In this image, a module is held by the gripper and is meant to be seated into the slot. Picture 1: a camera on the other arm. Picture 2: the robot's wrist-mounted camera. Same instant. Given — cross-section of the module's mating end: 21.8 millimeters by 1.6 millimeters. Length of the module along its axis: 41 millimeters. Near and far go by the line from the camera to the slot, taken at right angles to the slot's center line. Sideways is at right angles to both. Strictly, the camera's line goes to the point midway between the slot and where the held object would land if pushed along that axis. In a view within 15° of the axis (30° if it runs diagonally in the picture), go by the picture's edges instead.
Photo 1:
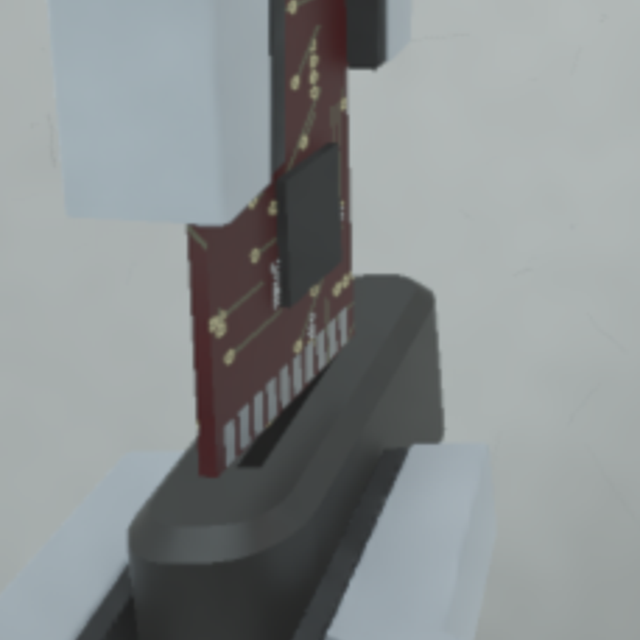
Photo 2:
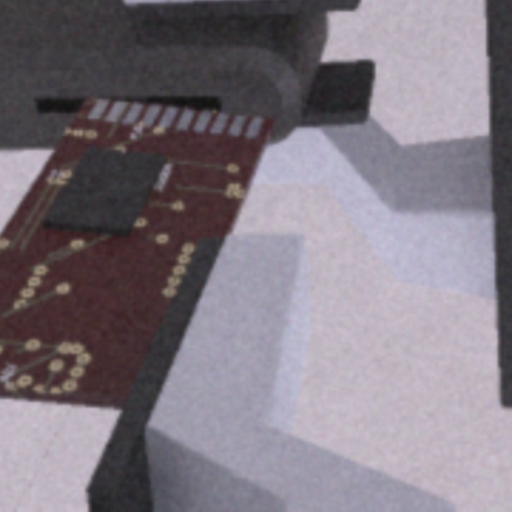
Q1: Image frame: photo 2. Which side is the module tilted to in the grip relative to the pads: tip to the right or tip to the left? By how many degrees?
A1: 0°
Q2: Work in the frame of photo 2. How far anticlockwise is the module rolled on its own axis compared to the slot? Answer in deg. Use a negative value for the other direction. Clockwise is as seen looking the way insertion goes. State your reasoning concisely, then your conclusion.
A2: Across its tip, its midline runs from [88, 101] to [274, 123]
Matched to the slot, that would run from [88, 113] to [274, 111]
So it's rolled about 9° clockwise
=> -9
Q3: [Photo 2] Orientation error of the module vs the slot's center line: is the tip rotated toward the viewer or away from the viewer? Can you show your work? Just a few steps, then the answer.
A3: If it were straight, the module would be seen about 42° from end-on
It's seen about 39° from end-on
Its tail end leans 42 - 39 = 3° toward the viewer, so its tip points away from the viewer
=> away
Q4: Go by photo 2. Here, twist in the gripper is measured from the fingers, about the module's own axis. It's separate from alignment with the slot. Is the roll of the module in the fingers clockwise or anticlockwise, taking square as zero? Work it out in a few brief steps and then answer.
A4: Across its tip, its midline runs from [88, 101] to [274, 123]
Square in the fingers, that would run from [88, 114] to [274, 111]
So it's rolled about 9° clockwise
=> clockwise
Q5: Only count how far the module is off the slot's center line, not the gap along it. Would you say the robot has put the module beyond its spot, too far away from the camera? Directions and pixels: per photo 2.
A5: No
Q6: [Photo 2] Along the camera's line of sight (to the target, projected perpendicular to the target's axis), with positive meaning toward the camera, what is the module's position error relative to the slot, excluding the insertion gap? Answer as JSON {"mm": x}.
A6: {"mm": 5.6}
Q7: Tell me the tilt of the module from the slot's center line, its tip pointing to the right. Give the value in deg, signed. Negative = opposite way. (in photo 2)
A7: 1
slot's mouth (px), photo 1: [299, 393]
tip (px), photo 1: [284, 401]
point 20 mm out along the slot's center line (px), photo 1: [281, 198]
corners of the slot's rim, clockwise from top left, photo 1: [331, 330], [353, 330], [261, 467], [234, 468]
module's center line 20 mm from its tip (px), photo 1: [276, 191]
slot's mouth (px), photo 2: [128, 104]
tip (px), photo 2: [181, 112]
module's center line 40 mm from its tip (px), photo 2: [38, 389]
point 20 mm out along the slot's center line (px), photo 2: [63, 226]
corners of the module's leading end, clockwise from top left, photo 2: [88, 96], [274, 117], [273, 129], [87, 107]
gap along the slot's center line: 4.3 mm
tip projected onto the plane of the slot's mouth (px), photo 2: [192, 89]
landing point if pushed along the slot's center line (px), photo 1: [288, 444]
